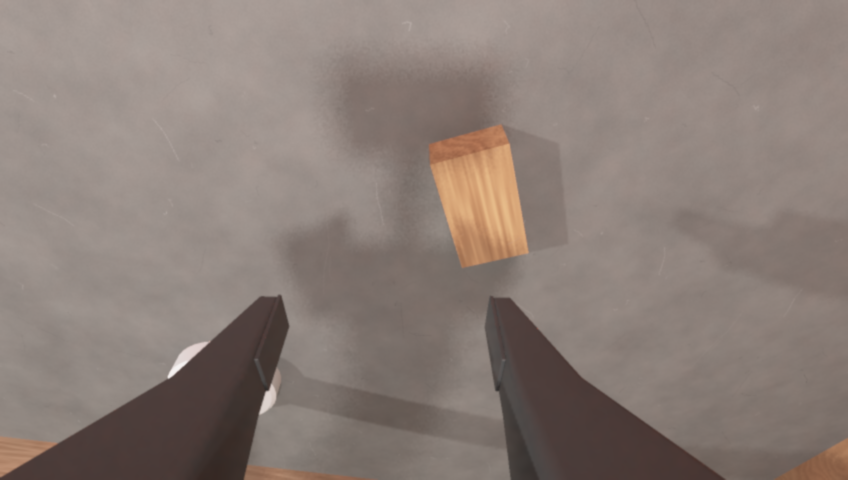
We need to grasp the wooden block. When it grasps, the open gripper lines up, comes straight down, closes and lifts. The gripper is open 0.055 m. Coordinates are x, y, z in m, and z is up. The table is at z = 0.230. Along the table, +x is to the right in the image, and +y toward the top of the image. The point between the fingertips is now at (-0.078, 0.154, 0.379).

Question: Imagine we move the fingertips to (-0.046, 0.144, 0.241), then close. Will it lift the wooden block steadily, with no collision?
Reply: No

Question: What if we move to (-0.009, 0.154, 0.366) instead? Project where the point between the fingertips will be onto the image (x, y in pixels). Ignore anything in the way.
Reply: (621, 277)

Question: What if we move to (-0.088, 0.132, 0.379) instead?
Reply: (357, 359)

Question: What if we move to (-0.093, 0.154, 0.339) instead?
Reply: (349, 227)

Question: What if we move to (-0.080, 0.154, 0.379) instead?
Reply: (381, 311)
